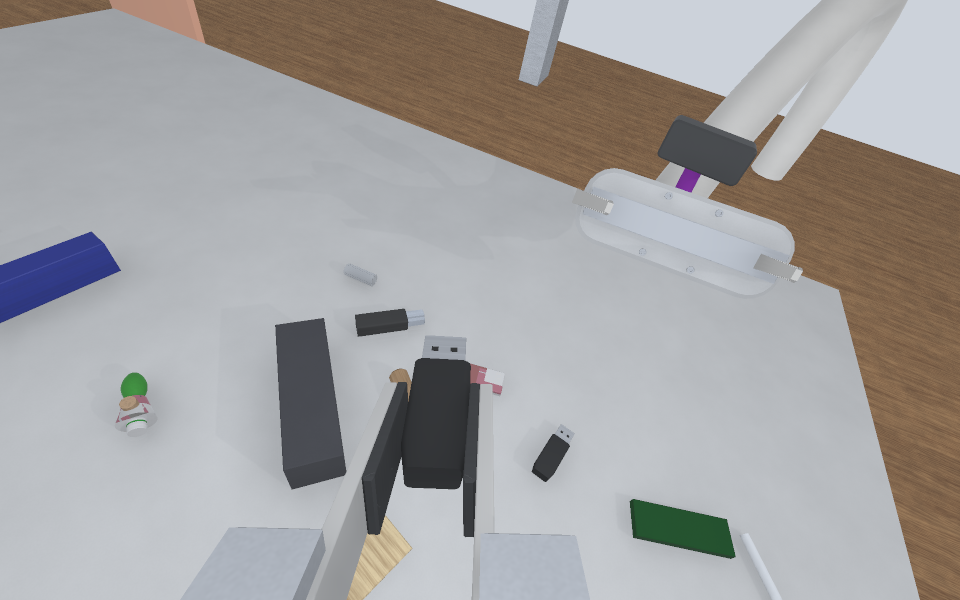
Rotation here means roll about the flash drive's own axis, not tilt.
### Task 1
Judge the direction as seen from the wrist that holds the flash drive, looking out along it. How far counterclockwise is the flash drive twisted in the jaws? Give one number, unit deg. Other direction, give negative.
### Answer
-4.1
